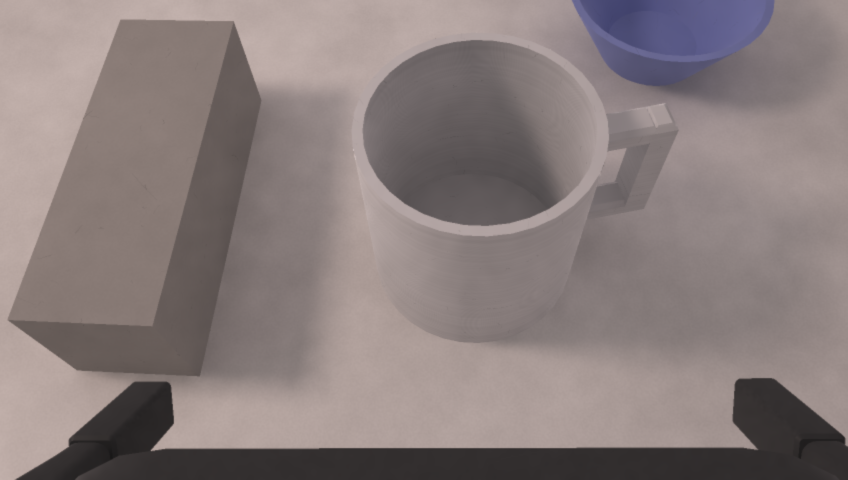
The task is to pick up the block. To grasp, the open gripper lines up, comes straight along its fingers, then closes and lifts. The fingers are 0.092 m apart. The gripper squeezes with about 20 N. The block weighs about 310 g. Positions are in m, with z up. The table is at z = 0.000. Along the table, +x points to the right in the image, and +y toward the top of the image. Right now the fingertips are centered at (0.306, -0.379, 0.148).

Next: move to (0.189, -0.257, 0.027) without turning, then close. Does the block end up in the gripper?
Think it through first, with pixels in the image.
Open fingertips: (41, 197) and (267, 194)
Their height above the table: 0.027 m
Way in: clear.
The fingers overlap it by 0.033 m from their tips.
Width at the pads: 0.049 m
Once gripped, the pads press on it head-on.
Weight: about 310 g
Center of mass: (158, 189)
The pads can hold that.
Answer: Yes.
